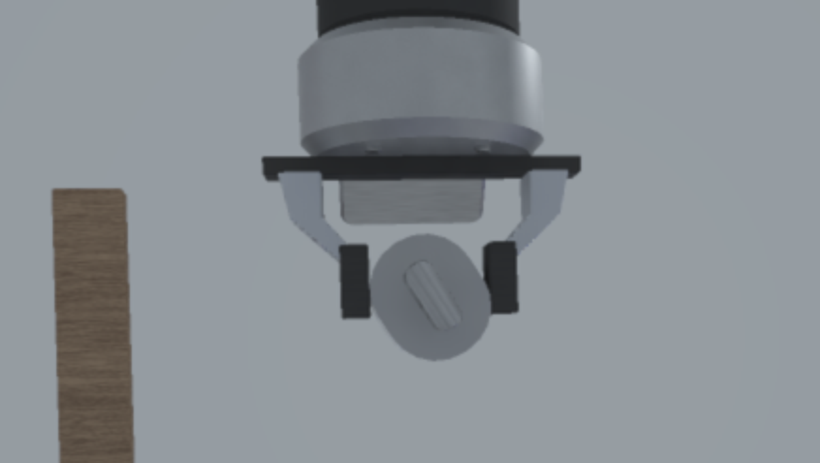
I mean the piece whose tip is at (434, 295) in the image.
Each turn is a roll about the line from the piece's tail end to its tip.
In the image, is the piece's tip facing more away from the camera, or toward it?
toward
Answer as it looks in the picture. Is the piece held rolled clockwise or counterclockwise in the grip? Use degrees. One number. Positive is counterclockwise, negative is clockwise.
31
